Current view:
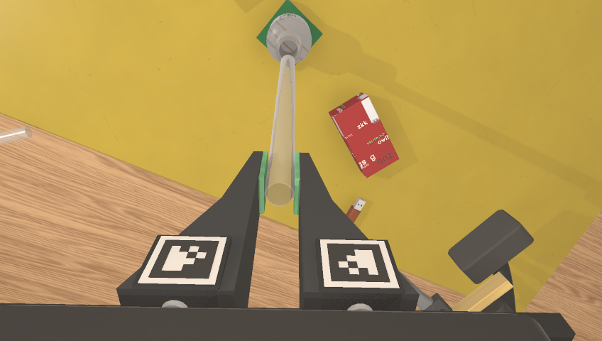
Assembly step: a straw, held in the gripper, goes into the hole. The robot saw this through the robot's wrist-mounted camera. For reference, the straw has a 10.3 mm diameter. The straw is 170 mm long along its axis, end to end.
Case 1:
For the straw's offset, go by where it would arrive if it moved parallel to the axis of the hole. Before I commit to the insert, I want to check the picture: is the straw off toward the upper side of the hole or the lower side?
It's off toward the lower side in the picture.
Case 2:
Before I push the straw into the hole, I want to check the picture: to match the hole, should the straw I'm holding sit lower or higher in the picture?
higher
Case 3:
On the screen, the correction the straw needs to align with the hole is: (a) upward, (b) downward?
(a) upward
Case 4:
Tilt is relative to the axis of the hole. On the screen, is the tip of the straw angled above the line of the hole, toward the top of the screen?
Yes
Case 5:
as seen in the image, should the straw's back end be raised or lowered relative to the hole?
it should be raised.
